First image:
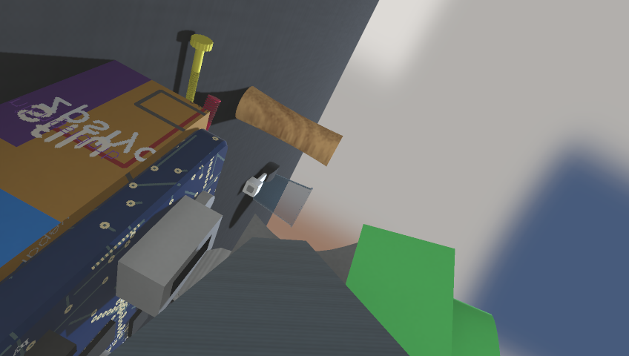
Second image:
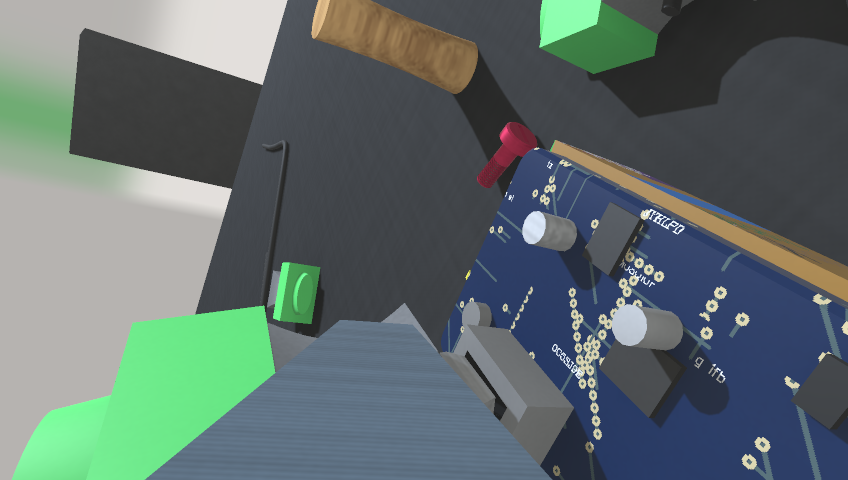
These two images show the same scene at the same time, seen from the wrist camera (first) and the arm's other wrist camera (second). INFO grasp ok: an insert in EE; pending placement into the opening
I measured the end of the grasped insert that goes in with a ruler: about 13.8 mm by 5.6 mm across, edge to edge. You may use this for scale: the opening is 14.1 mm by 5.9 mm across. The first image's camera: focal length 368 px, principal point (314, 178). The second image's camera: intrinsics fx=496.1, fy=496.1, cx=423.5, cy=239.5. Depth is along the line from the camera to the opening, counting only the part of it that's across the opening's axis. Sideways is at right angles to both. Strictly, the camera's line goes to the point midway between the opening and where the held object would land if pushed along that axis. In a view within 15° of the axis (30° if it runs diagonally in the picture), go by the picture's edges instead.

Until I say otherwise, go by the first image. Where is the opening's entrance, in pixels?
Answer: (191, 264)

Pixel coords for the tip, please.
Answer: (194, 276)

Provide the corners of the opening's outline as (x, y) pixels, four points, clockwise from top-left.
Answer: (212, 233), (207, 249), (169, 297), (173, 282)

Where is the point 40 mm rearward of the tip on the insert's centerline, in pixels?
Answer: (381, 338)

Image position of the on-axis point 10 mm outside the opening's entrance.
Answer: (233, 287)

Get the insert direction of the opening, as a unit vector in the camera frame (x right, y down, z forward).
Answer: [-0.88, -0.48, 0.02]

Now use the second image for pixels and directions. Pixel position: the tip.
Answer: (477, 386)

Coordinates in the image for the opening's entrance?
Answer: (478, 390)

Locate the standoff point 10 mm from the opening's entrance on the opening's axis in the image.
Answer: (427, 388)

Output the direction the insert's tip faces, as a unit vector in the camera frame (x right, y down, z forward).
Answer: [0.93, -0.09, 0.35]

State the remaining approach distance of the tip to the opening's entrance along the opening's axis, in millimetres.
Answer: 1.8 mm

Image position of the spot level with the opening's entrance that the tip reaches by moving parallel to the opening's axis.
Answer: (486, 387)

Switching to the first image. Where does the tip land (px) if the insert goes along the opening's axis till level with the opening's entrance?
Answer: (187, 272)

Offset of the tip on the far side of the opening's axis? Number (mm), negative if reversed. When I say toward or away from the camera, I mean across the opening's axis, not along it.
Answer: +0.9

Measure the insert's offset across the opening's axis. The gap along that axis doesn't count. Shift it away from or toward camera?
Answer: Toward

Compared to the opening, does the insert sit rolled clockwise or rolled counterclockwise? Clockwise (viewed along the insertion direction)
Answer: counterclockwise

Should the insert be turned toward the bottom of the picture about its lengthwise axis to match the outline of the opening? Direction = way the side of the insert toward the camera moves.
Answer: no

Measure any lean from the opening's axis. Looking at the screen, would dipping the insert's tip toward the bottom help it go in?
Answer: No

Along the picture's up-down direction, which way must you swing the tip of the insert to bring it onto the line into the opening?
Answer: Upward

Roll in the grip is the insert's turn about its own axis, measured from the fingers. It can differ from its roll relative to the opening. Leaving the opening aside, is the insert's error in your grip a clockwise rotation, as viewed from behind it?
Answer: No

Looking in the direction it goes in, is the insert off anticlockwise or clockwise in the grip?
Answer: anticlockwise

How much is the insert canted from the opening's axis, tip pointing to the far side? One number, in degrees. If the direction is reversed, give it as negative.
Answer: +15

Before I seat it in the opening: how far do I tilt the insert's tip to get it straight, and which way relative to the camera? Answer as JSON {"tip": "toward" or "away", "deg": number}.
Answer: {"tip": "toward", "deg": 15}

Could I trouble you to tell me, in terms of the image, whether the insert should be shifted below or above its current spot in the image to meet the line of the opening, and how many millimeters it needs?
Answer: Above, 1.9 mm

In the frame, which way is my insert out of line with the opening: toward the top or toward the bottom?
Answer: bottom

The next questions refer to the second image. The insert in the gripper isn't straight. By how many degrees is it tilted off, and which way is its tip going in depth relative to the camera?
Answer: 12°, tip toward the camera

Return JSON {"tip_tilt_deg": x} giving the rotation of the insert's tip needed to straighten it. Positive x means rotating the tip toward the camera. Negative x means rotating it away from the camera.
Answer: {"tip_tilt_deg": -12}

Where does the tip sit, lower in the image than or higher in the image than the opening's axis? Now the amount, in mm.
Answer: higher, 0.6 mm

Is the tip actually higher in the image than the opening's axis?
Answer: yes
